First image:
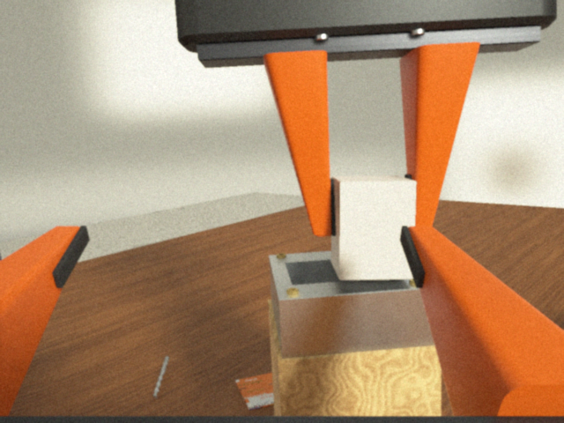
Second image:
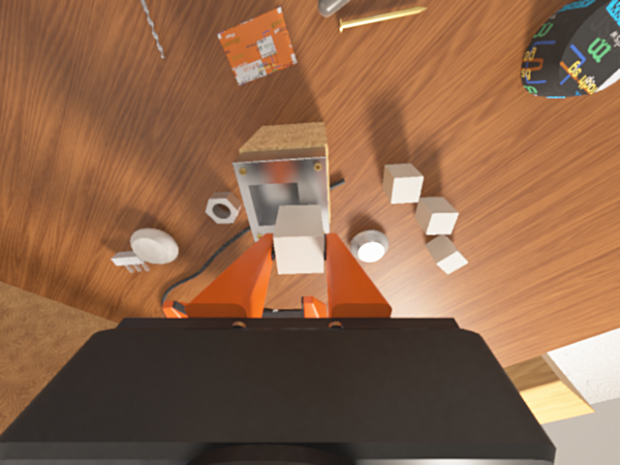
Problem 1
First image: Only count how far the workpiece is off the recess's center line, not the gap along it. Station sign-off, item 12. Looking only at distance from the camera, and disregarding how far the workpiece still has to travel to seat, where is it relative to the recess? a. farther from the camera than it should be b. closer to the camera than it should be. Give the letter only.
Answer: b
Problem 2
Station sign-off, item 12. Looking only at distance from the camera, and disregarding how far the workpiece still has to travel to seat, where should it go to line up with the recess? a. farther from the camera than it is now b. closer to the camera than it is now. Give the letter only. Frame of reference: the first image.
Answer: a
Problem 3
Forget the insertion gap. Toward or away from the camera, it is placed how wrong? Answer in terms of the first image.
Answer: Too much toward the camera
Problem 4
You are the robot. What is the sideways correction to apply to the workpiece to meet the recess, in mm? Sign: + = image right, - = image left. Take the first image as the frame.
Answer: -18 mm
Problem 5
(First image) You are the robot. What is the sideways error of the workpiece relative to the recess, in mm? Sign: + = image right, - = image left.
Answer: +18 mm
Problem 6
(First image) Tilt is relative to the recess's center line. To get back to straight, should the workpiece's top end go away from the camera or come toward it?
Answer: Toward
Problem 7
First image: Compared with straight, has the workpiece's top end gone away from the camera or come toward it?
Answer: Away
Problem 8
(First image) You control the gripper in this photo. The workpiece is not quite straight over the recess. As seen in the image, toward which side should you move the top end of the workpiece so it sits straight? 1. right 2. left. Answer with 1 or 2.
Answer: 2
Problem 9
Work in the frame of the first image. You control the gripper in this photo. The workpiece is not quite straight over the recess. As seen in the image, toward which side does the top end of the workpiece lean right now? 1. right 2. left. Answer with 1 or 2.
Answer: 1
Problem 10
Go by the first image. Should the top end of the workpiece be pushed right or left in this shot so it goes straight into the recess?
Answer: Left.
